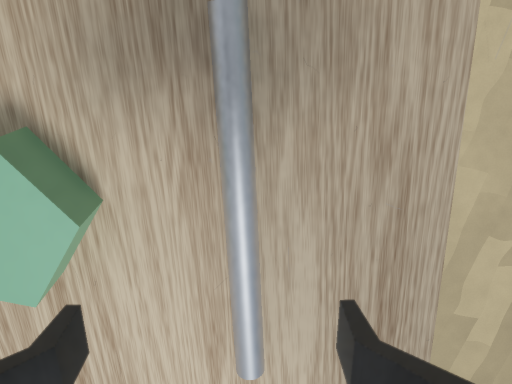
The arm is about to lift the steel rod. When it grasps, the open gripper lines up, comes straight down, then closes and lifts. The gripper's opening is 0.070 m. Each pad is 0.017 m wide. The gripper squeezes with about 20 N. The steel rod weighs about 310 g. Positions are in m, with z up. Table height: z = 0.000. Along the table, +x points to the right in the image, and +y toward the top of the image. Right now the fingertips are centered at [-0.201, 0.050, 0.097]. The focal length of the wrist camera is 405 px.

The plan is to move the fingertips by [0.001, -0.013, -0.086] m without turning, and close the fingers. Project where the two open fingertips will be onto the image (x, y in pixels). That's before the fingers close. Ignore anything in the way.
[156, 233] and [300, 231]

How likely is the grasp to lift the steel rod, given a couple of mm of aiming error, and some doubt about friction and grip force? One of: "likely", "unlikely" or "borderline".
borderline
